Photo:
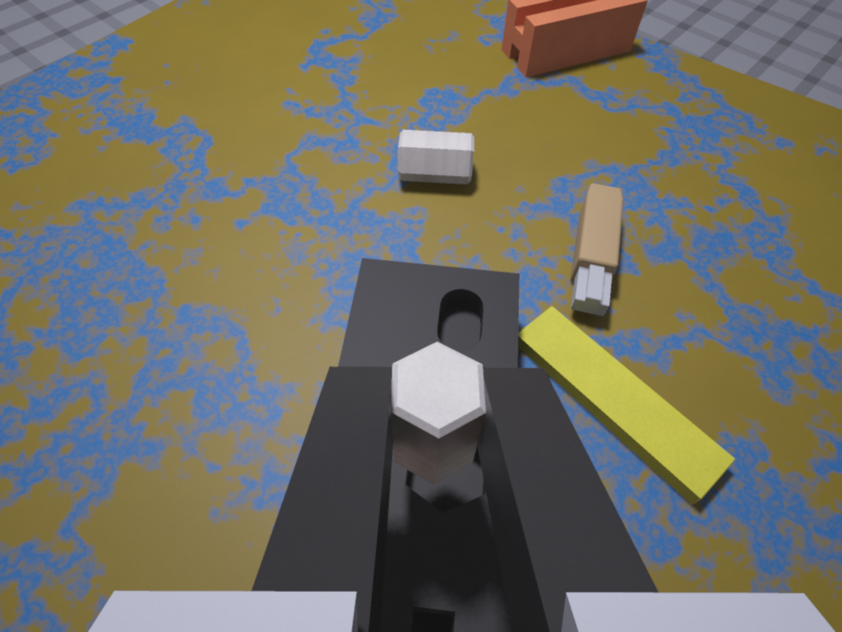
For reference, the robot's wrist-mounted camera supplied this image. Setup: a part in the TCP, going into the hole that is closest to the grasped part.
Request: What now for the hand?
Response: Turn the part 6° clockwise, as seen from its upper end. Move the part 4 mm to the right. Then slide it straight in.
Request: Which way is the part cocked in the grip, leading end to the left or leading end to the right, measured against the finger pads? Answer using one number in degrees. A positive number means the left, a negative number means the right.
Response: 0
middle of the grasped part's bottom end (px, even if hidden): [433, 442]
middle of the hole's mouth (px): [447, 466]
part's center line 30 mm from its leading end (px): [438, 385]
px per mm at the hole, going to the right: 3.8
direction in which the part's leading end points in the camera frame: [-0.01, 0.56, 0.83]
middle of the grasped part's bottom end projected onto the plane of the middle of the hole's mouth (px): [430, 467]
